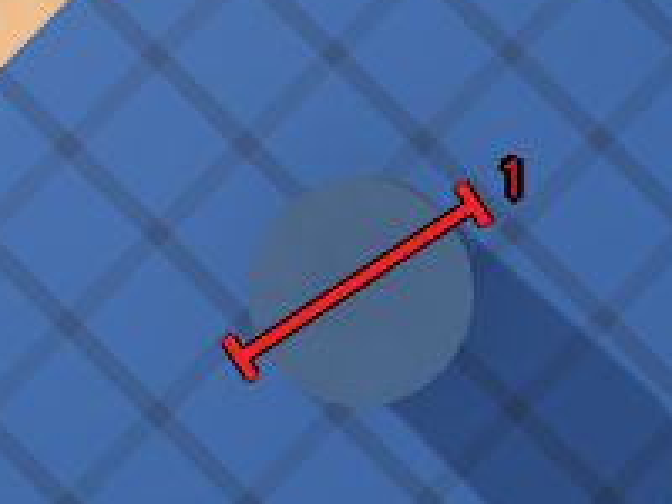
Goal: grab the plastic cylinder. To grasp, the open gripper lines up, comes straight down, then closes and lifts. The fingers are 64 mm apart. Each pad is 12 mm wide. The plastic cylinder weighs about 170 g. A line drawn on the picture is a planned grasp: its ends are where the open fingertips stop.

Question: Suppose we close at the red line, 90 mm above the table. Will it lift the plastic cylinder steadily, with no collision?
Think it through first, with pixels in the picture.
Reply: Open fingertips: (240, 358) and (473, 204)
Way in: clear.
Between the pads: nothing. They close 3 mm short of it.
Answer: No
